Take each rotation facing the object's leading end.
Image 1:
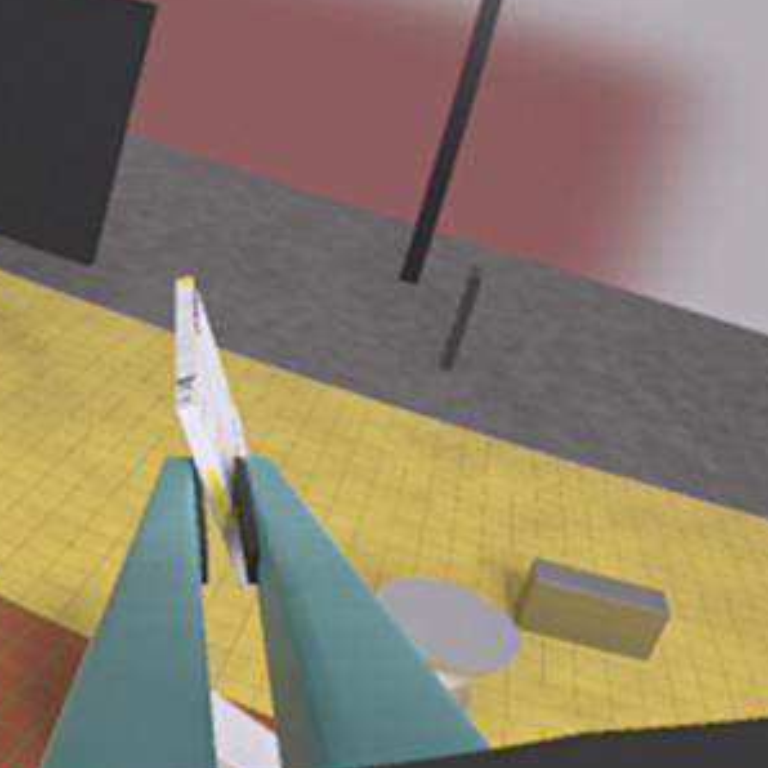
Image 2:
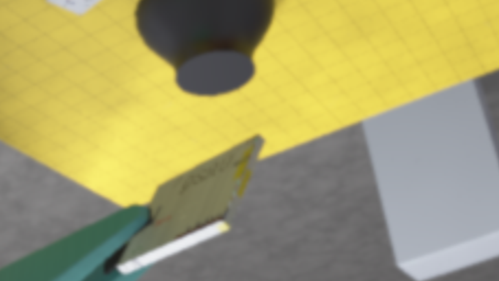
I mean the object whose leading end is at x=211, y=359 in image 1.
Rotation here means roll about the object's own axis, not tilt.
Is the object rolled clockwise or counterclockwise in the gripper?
clockwise
